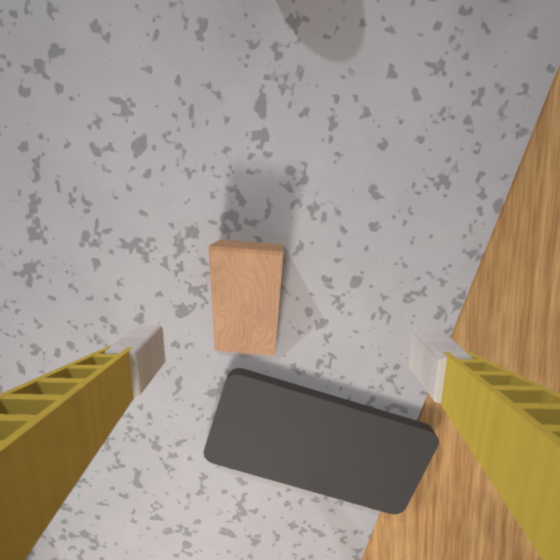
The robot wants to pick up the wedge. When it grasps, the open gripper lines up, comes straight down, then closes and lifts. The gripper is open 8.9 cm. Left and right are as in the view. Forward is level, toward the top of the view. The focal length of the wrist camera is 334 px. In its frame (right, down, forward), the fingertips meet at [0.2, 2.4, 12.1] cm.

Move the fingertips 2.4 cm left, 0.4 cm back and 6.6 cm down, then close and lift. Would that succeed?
No

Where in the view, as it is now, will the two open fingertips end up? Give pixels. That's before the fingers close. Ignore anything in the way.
[165, 300] and [323, 302]
